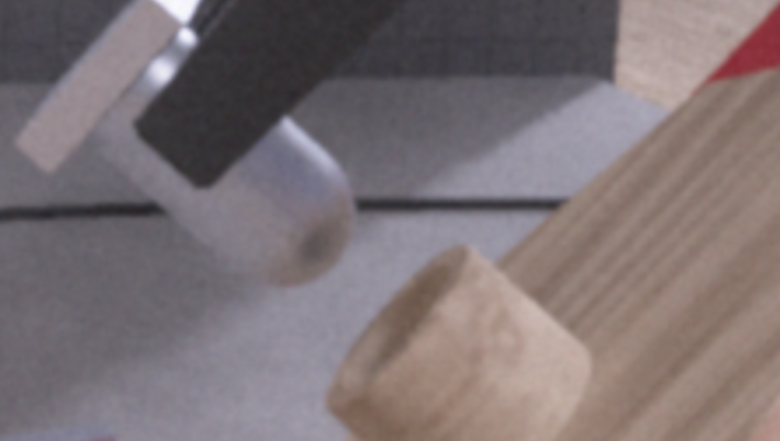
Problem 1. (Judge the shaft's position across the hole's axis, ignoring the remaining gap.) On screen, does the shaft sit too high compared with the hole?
Yes
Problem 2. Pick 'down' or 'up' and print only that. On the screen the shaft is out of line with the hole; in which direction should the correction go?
down
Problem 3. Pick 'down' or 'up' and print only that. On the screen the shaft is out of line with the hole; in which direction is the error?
up
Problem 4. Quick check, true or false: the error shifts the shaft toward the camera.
False
